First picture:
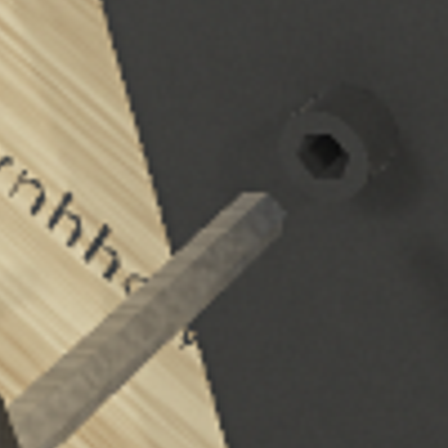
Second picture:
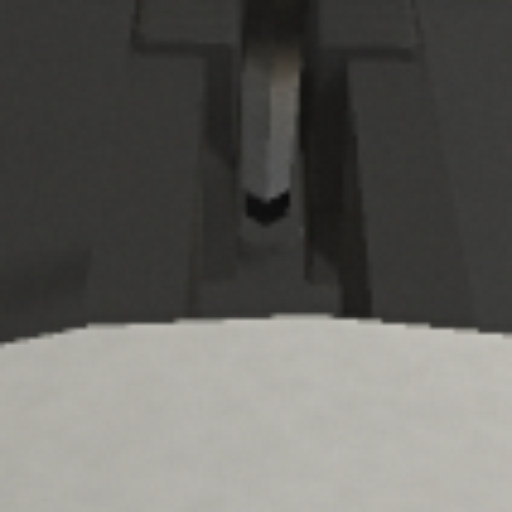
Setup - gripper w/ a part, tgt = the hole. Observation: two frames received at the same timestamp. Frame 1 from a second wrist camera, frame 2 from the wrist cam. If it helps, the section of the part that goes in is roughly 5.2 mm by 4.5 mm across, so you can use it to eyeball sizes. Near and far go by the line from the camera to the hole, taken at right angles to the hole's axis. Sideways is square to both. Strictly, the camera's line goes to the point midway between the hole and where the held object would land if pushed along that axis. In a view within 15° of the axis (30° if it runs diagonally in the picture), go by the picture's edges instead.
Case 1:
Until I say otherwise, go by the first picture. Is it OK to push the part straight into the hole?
Yes. It's lined up and straight, so slide it straight in.
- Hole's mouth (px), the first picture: (322, 156)
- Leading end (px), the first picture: (263, 212)
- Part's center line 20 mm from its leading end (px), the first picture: (148, 319)
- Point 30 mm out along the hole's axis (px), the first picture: (158, 307)
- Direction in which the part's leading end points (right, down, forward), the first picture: [0.62, -0.50, 0.61]
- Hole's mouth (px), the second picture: (266, 201)
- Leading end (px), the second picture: (267, 177)
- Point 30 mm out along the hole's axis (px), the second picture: (270, 133)
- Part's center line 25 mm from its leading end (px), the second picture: (269, 114)
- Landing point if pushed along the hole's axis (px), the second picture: (265, 202)
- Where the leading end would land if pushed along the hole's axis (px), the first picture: (323, 157)

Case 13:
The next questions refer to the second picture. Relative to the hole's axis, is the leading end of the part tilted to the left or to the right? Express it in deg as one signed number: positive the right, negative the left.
0
